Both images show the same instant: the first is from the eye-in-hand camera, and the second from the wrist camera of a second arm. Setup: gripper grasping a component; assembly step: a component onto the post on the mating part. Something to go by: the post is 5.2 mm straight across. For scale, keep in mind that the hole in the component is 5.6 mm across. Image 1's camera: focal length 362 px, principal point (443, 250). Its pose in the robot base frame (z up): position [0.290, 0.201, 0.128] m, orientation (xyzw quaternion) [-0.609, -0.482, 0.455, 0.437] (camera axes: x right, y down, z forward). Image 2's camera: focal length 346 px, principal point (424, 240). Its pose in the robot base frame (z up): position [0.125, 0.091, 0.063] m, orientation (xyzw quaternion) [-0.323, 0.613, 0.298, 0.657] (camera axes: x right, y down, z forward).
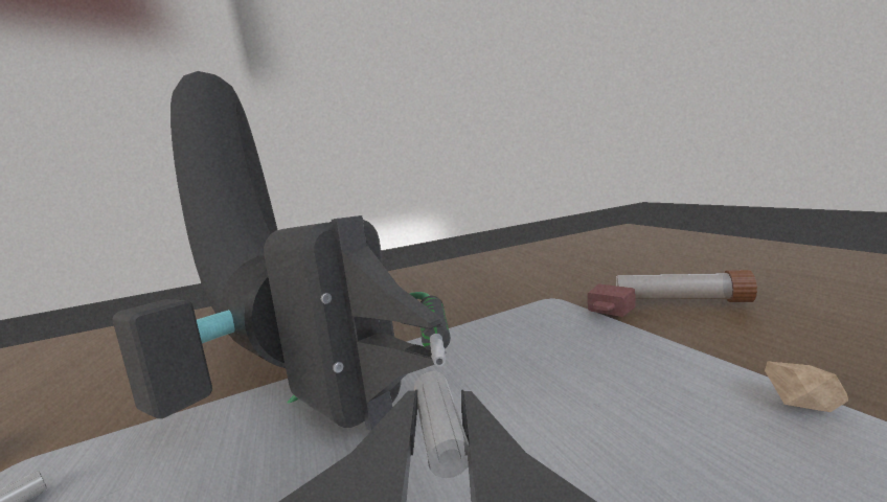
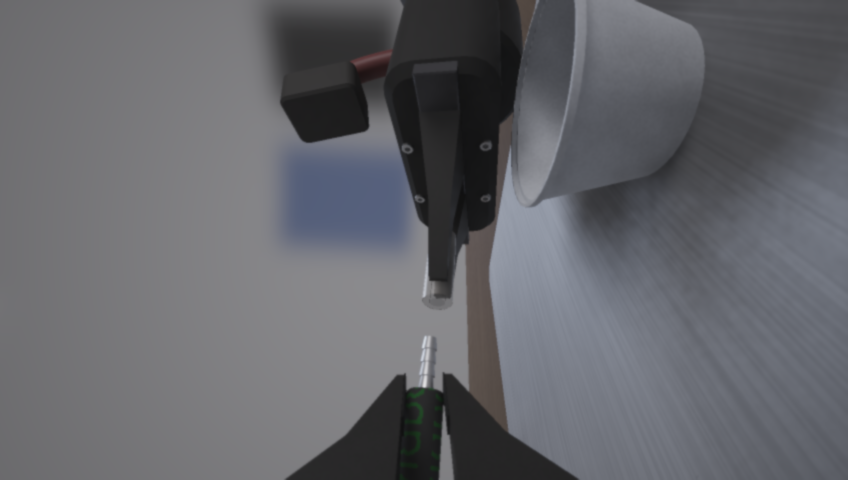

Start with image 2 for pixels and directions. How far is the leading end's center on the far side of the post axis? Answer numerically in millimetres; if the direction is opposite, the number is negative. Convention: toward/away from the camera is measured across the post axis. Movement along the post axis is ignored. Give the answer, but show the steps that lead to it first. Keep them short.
Image 2: leading end at (437, 302), post at (430, 338)
Image 1: leading end at (430, 385), post at (439, 361)
Let g be the gap along the axis, d the offset away from image 2's camera, and s the offset to the right in image 2
s ≈ 1.2 mm
In image 2 it looks 12.3 mm out along the axis: 0.94 g - 0.34 d = 12.3
In image 1 it looks -3.9 mm across the axis (right is positive): 1.0 d + 0.01 s = -3.9
Solving: g = 11.7 mm, d = -3.9 mm
Answer: -3.9
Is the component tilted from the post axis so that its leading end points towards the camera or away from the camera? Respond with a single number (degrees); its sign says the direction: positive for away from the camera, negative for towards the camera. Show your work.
Leading end at (437, 302)
10 mm back along its center line: (439, 279)
If it were straight, that would be at (439, 277)
The difference has a component of 1.3 px away from the camera
At about 1.33 px/mm, that's 1.3 / 1.33 = 1.0 mm
Its rear end leans asin(1.0 / 10) = 6° that way, so its leading end points towards the camera
Answer: -6
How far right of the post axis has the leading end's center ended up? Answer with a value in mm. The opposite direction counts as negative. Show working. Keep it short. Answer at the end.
Leading end at (437, 302), post at (430, 338)
Gap along the axis ≈ 11.7 mm
Pushed straight on, it lands at (434, 334)
Its miss has a component of 3.6 px right
Scale that way ≈ 2.95 px/mm
Offset = 3.6 / 2.95 = 1.2 mm
Answer: 1.2
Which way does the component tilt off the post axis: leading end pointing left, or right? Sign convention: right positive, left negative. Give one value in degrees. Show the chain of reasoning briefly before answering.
Leading end at (437, 302)
10 mm back along its center line: (439, 279)
If it were straight, that would be at (439, 277)
The difference has a component of 0.1 px right
At about 2.69 px/mm, that's 0.1 / 2.69 = 0.0 mm
Its rear end leans asin(0.0 / 10) = 0° that way
Answer: 0
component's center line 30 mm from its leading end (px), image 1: (449, 455)
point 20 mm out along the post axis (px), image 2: (435, 286)
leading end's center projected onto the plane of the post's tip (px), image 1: (429, 366)
